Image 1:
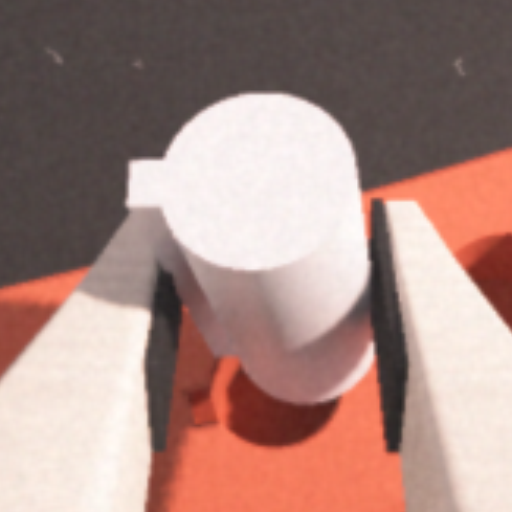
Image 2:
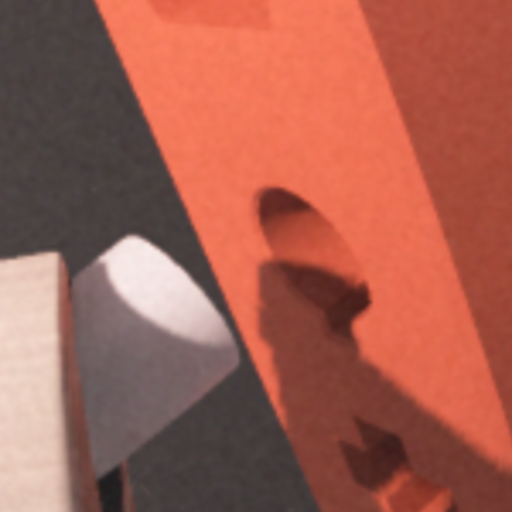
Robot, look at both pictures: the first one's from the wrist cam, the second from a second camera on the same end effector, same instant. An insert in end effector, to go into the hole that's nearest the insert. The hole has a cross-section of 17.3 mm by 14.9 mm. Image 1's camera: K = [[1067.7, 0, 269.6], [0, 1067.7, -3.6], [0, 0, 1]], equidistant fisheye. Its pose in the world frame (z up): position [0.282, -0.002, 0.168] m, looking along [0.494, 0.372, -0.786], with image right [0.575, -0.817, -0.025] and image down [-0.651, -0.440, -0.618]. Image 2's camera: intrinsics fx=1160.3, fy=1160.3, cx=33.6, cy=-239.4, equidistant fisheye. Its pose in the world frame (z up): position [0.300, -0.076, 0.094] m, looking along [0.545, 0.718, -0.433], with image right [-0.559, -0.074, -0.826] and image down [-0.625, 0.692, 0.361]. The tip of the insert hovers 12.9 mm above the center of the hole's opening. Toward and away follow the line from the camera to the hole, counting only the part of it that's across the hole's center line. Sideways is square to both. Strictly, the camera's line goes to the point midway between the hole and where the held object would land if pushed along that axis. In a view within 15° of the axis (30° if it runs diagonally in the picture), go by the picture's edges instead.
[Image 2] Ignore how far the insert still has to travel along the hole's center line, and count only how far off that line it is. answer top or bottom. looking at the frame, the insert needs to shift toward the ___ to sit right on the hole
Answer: bottom
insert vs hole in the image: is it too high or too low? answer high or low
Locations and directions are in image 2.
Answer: high
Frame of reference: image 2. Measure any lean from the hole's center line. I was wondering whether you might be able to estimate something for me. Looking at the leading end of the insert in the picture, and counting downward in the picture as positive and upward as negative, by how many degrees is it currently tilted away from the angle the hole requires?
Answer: -5°
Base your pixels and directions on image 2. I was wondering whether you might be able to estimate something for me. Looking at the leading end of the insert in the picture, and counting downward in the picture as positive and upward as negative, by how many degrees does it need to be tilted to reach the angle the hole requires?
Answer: +5°
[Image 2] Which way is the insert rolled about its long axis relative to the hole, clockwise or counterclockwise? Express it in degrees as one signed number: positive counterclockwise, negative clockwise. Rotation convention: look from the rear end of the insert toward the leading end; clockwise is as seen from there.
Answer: -17
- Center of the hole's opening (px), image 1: x=273, y=384
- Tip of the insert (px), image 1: x=307, y=336
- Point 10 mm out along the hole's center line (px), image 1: x=271, y=356
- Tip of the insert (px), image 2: x=179, y=303
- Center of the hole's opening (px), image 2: x=308, y=259
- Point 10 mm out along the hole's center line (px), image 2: x=223, y=321
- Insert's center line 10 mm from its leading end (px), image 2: x=87, y=376
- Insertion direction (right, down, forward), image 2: [0.83, -0.36, 0.43]
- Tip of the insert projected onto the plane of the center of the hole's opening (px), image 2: x=293, y=223
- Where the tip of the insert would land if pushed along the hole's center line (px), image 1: x=306, y=374
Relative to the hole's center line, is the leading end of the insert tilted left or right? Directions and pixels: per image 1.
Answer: Right
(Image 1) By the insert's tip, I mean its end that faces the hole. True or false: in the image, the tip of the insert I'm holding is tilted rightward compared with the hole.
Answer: True
